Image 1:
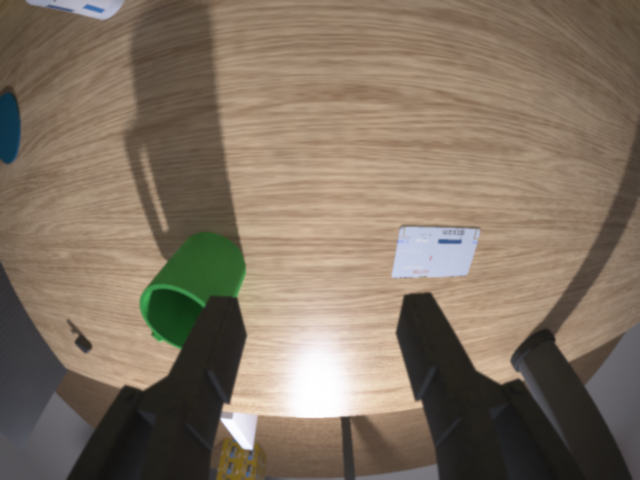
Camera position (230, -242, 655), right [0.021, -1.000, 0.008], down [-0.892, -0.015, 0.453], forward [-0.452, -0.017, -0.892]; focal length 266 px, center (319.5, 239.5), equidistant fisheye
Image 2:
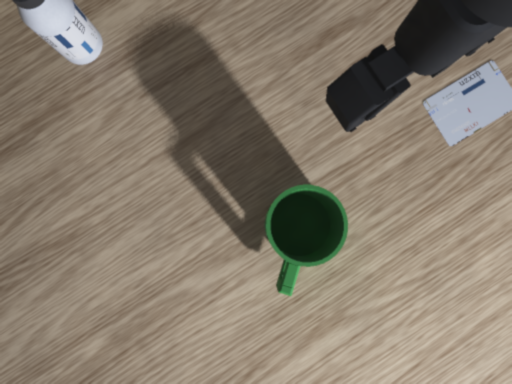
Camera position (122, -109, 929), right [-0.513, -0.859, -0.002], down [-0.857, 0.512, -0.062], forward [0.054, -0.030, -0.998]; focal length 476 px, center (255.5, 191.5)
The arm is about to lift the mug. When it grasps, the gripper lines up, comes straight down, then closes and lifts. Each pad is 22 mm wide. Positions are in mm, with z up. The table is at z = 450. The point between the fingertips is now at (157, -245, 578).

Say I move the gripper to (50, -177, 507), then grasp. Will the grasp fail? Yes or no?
Yes
